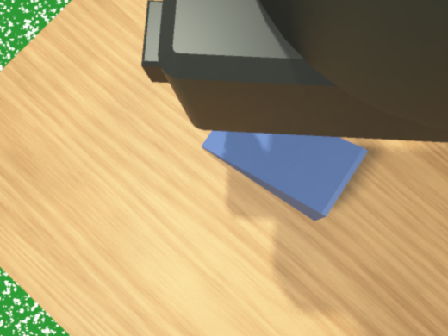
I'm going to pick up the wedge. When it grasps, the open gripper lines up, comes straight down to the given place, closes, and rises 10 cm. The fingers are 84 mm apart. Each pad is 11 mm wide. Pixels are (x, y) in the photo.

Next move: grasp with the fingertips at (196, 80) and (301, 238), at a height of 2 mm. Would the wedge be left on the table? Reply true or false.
true
